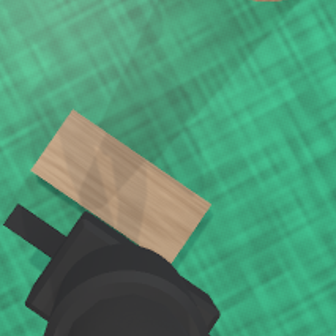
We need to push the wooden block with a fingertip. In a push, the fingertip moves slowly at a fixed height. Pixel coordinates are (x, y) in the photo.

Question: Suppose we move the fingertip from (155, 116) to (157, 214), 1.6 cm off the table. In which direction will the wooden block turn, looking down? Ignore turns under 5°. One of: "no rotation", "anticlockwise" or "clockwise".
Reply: clockwise
